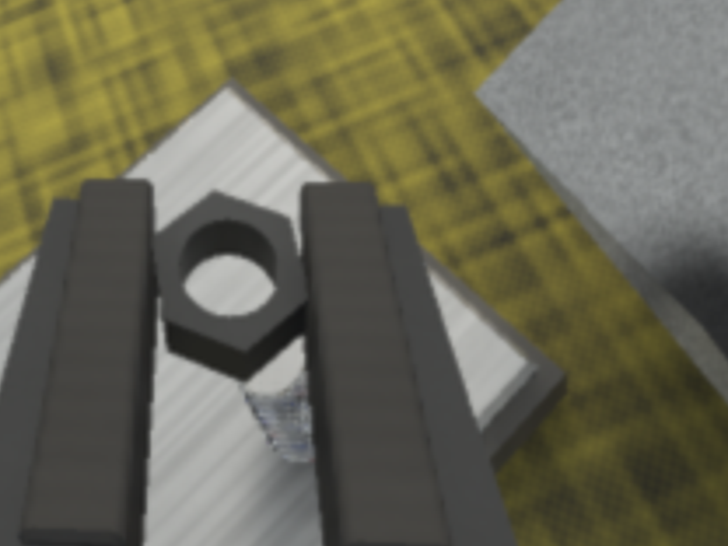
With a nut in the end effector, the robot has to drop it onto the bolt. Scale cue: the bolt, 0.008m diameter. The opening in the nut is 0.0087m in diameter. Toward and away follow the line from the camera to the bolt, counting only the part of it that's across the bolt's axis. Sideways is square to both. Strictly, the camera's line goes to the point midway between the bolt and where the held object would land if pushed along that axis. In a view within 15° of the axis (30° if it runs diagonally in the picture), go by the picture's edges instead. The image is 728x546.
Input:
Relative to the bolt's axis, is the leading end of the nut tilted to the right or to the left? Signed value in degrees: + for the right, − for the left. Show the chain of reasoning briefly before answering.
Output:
Leading end at (229, 302)
10 mm back along its center line: (228, 248)
If it were straight, that would be at (203, 248)
The difference has a component of 22.3 px to the right
At about 11.57 px/mm, that's 22.3 / 11.57 = 1.9 mm
Its top leans asin(1.9 / 10) = 11° that way, so its leading end points to the left
So: -11
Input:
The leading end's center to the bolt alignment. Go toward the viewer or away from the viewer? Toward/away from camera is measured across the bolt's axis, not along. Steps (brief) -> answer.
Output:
Leading end at (229, 302), bolt at (267, 357)
Gap along the axis ≈ 17.8 mm
Pushed straight on, it lands at (268, 384)
Its miss has a component of 25.3 px toward the viewer
Scale that way ≈ 10.05 px/mm
Offset = 25.3 / 10.05 = 2.5 mm
So: away
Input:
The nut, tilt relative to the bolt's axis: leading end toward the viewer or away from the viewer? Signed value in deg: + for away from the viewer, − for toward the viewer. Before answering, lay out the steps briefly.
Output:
Leading end at (229, 302)
10 mm back along its center line: (228, 248)
If it were straight, that would be at (203, 248)
The difference has a component of 10.0 px toward the viewer
At about 10.76 px/mm, that's 10.0 / 10.76 = 0.9 mm
Its top leans asin(0.9 / 10) = 5° that way, so its leading end points away from the viewer
So: 5
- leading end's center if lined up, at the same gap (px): (228, 273)
